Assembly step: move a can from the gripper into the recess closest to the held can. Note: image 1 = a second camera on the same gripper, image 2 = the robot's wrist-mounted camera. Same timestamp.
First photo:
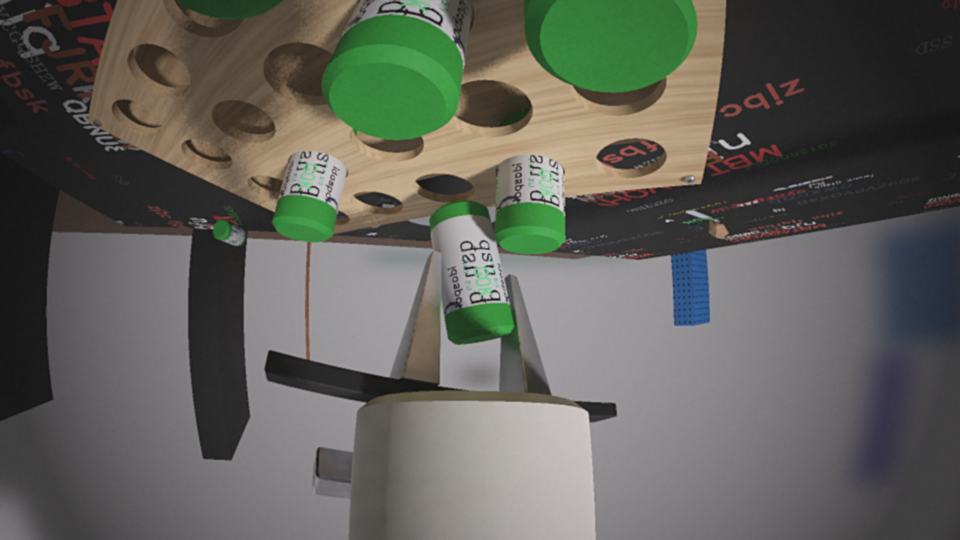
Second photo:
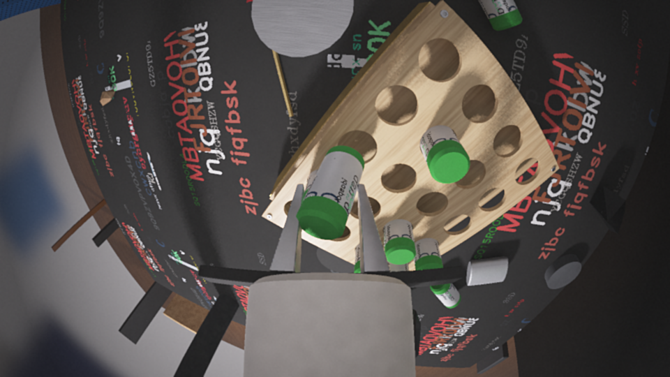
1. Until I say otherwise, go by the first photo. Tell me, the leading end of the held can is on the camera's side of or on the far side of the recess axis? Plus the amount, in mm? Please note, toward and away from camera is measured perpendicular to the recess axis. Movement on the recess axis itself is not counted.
0 mm

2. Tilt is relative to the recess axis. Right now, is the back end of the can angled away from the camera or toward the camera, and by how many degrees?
Toward the camera, 5 degrees

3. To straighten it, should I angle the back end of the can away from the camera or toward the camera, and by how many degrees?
Away from the camera, 5 degrees

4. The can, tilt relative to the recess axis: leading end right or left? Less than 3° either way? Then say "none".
Left

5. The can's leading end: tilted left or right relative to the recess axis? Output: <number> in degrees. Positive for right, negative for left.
-14
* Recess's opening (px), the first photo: (443, 189)
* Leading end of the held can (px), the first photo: (458, 213)
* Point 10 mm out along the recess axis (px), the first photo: (441, 210)
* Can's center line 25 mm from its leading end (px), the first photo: (469, 271)
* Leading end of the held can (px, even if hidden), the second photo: (345, 159)
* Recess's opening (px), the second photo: (357, 148)
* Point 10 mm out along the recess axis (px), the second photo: (356, 156)
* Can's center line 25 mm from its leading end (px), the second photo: (333, 189)
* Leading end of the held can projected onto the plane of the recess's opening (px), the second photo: (347, 151)
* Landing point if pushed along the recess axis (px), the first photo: (460, 190)

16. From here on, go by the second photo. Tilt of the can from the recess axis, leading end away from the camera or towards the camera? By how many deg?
10° towards

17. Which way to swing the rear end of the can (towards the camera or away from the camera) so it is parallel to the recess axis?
Towards

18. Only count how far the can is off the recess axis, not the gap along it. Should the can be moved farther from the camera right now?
No

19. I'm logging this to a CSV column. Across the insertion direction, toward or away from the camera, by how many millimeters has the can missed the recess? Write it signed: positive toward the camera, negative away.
-3

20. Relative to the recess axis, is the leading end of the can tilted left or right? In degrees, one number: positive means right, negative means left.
11

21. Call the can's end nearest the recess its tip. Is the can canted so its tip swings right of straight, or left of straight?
Right
